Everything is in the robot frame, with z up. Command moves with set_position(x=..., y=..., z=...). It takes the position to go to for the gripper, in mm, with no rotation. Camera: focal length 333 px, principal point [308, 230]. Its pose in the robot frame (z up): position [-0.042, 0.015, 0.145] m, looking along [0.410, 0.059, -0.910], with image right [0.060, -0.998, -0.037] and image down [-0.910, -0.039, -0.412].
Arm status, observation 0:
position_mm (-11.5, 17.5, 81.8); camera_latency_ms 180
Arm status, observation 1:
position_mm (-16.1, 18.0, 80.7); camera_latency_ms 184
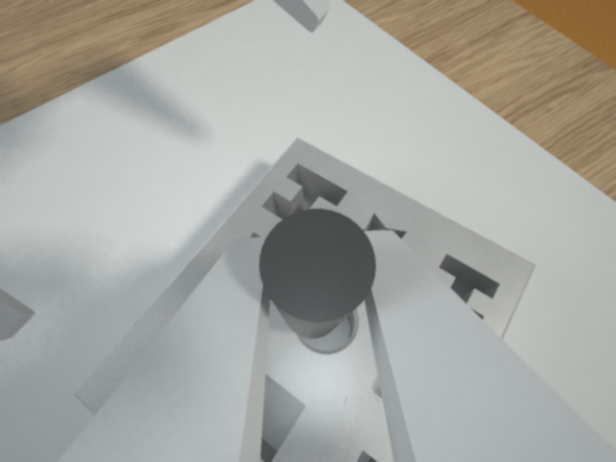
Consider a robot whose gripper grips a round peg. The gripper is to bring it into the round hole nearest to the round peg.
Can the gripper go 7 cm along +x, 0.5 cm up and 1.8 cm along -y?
set_position(x=53.9, y=0.0, z=85.7)
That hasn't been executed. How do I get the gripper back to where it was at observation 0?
set_position(x=-11.5, y=17.5, z=81.8)
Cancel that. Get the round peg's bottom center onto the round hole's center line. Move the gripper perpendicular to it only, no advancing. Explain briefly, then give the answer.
Now at (-16.1, 18.0, 80.7)
Move by (-1.1, -4.4, 0.0)
x: -16.1 - 1.1 = -17.2
y: 18.0 - 4.4 = 13.6
z: 80.7 + 0.0 = 80.7
Answer: set_position(x=-17.2, y=13.6, z=80.7)
